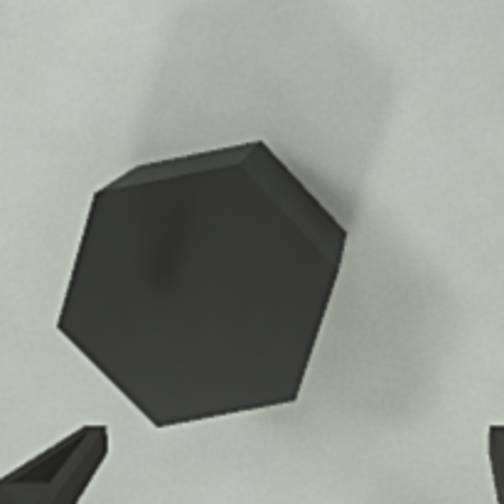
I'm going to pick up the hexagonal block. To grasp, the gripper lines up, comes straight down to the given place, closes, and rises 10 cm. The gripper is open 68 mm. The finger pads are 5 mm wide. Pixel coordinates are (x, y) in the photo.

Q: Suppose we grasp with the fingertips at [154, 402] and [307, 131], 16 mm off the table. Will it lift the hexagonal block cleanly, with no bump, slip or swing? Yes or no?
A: Yes
